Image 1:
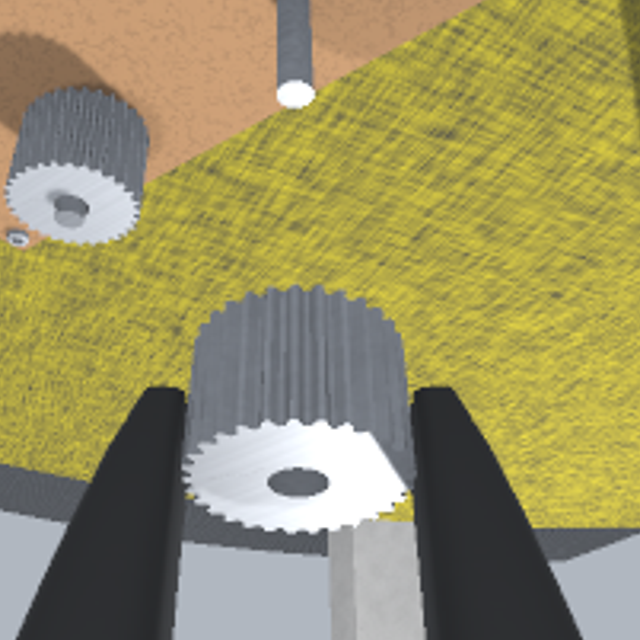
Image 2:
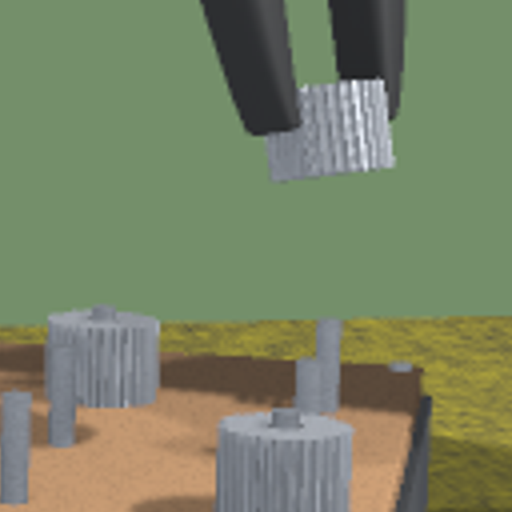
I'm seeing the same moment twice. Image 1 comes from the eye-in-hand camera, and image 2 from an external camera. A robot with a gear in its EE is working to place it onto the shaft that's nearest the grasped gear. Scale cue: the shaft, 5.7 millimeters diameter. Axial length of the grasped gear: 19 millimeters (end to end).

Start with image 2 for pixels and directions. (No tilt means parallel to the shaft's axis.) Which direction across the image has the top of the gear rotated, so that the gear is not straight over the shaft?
Left
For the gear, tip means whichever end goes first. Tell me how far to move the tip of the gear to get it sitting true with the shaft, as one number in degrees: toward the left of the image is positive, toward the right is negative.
10°
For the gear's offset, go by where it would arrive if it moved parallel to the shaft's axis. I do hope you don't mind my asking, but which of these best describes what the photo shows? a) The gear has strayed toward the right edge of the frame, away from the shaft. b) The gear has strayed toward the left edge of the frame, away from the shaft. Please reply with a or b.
a
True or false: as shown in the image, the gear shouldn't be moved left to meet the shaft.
False
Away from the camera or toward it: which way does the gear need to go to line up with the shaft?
away
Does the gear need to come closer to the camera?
No.
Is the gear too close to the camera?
Yes.
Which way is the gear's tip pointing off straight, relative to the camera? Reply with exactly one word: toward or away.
toward
